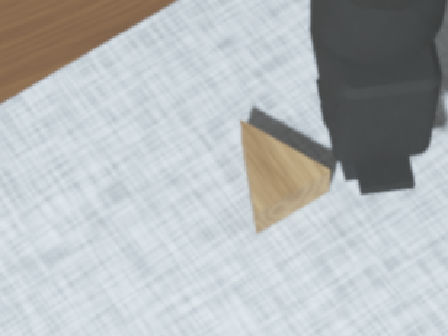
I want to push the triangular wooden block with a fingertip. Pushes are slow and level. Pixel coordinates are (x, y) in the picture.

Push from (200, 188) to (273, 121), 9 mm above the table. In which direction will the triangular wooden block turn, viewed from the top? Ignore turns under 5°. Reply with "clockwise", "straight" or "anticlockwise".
clockwise
